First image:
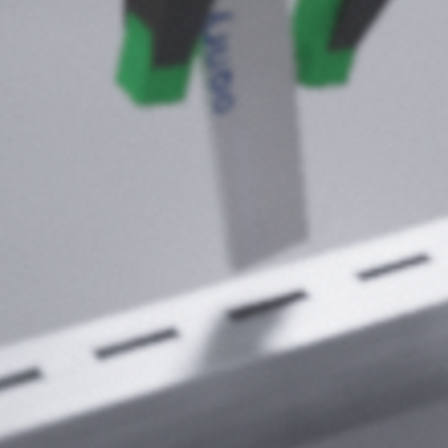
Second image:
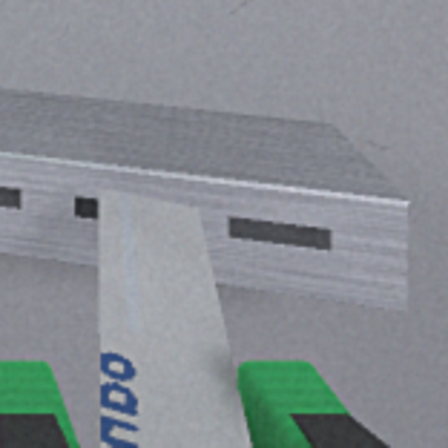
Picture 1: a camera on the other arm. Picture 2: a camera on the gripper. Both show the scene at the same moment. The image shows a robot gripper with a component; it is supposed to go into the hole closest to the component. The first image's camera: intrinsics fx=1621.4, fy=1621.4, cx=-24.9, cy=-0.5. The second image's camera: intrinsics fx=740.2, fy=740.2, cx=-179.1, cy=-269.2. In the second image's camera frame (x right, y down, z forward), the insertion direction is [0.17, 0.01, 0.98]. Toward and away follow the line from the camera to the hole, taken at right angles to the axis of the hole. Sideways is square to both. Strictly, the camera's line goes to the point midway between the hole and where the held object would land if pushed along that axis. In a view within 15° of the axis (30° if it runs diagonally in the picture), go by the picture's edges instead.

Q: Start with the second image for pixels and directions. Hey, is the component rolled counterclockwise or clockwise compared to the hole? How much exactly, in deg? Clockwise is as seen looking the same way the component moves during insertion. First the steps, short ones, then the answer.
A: Across its tip, its midline runs from (98, 195) to (198, 215)
Matched to the hole, that would run from (98, 194) to (198, 217)
So it's rolled about 2° counterclockwise
So: Counterclockwise, 2°
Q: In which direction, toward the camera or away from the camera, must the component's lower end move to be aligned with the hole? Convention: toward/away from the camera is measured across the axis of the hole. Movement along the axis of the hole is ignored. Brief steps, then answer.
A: The second image: tip at (147, 205), hole at (122, 212)
The first image: tip at (268, 253), hole at (269, 304)
Let g be the gap along the axis, d the offset away from the second image's camera, and s the offset to the right in the second image
s ≈ 4.8 mm
In the second image it looks -0.2 mm out along the axis: 0.54 g + 0.84 d - 0.02 s = -0.2
In the first image it looks 9.3 mm out along the axis: 0.75 g - 0.37 d + 0.56 s = 9.3
Solving: g = 6.6 mm, d = -4.4 mm
So: Away
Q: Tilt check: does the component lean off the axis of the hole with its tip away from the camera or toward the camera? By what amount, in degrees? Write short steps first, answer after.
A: If it were straight, the component would be seen about 33° from end-on
It's seen about 30° from end-on
Its tail end leans 33 - 30 = 3° toward the camera, so its tip points away from the camera
So: Away, 3°
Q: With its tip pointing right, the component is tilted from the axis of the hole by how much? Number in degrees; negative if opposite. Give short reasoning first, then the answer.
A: Tip at (147, 205)
30 mm back along its center line: (161, 329)
If it were straight, that would be at (203, 338)
The difference has a component of 35.9 px left
At about 7.24 px/mm, that's 35.9 / 7.24 = 5.0 mm
Its tail end leans asin(5.0 / 30) = 10° that way, so its tip points right
So: 10
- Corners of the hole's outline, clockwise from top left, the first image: (222, 309), (304, 285), (315, 298), (233, 323)
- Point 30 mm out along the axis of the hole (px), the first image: (282, 176)
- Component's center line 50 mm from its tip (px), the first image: (245, 44)
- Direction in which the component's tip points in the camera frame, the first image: [0.18, 0.80, 0.57]
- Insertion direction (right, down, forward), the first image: [0.01, 0.85, 0.52]
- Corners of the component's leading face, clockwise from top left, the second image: (98, 187), (198, 207), (198, 224), (98, 203)
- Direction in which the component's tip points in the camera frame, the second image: [0.35, 0.01, 0.94]
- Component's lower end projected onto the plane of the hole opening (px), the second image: (138, 183)
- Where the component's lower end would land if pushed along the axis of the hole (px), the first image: (265, 280)
